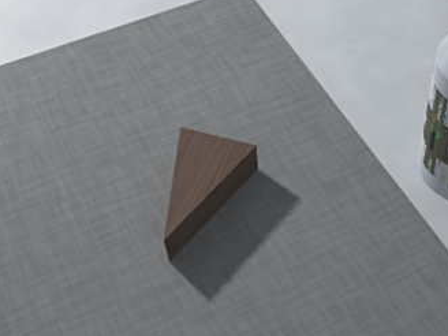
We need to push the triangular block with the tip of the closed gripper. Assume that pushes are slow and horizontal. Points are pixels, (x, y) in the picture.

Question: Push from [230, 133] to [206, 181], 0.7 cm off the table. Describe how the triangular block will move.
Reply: It slides along with almost no turn.
